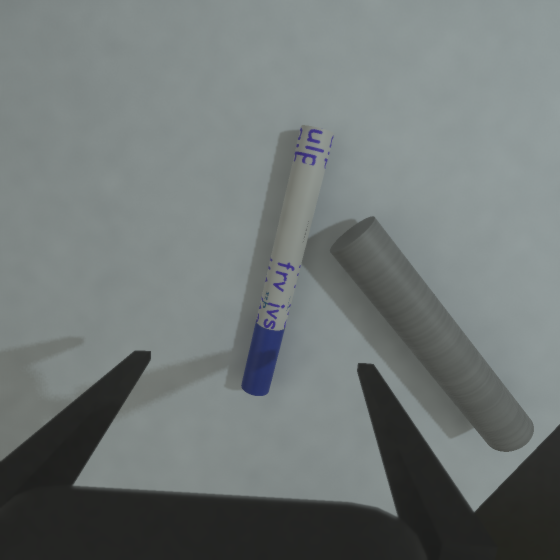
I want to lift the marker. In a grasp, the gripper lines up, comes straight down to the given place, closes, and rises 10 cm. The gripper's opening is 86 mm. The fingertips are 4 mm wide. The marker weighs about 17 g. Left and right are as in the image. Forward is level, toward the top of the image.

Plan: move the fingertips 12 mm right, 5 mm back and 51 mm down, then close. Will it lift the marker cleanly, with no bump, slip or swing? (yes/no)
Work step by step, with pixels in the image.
Open fingertips: [205, 321] and [361, 329]
Their height above the table: 4 mm
Way in: clear.
The fingers overlap it by 12 mm from their tips.
Width at the pads: 16 mm
Once gripped, the pads press on it head-on.
Weight: about 17 g
Center of mass: [283, 271], 31 mm horizontally from the middle of where it's gripped
The pads can hold that.
Answer: yes

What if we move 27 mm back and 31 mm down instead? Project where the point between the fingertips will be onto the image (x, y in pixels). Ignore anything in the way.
[260, 379]

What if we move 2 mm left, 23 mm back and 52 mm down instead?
[259, 354]

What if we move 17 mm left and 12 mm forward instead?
[212, 333]

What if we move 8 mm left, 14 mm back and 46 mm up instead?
[217, 472]
